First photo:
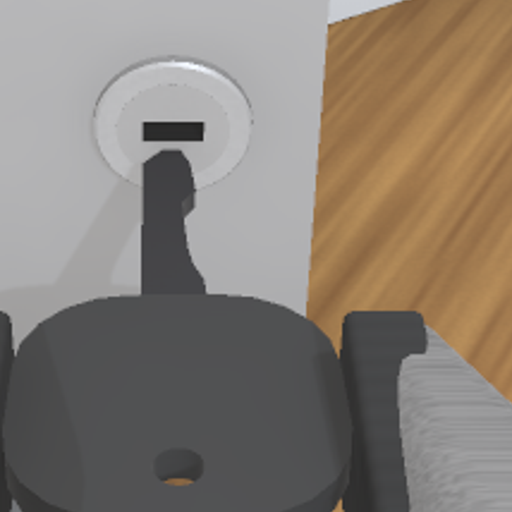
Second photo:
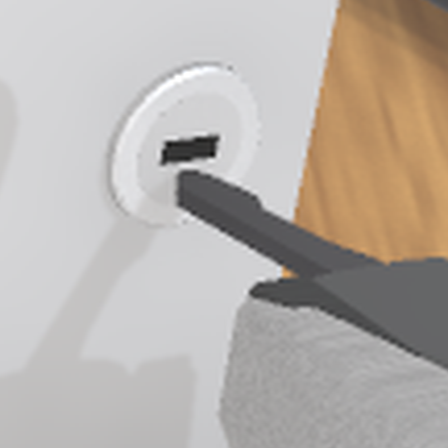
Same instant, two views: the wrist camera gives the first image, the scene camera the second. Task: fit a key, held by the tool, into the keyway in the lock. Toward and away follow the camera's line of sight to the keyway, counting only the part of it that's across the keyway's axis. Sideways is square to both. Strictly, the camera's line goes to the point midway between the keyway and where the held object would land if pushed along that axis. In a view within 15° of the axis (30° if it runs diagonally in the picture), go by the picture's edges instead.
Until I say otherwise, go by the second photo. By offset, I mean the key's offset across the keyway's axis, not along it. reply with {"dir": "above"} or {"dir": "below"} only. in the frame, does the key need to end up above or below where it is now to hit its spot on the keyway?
{"dir": "above"}
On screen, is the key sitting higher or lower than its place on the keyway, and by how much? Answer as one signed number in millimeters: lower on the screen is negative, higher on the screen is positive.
-2.7 mm
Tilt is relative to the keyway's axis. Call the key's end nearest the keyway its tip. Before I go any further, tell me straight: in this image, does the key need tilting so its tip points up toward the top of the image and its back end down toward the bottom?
Yes
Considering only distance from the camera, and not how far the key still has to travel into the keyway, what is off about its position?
It is too far from the camera
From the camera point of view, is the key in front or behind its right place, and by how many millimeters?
Behind, 1.7 mm
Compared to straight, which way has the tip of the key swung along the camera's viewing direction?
Away from the camera
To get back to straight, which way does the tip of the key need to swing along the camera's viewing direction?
Toward the camera
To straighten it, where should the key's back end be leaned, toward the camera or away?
It should be leaned away from the camera.
